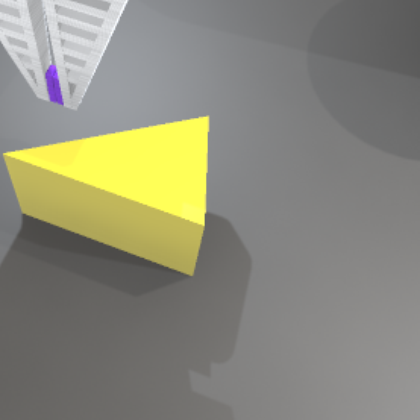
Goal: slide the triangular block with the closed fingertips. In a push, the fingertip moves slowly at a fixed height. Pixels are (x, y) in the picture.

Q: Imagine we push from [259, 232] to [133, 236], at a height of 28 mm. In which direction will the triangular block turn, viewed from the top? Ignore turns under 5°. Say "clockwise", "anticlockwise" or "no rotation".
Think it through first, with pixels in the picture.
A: In the picture, it goes mostly left.
The center of mass is at [137, 195]. Projected to the push's height, it's at [137, 183].
The push's line passes below the center of mass.
Pushing left, below the center of mass, turns it clockwise.
Answer: clockwise
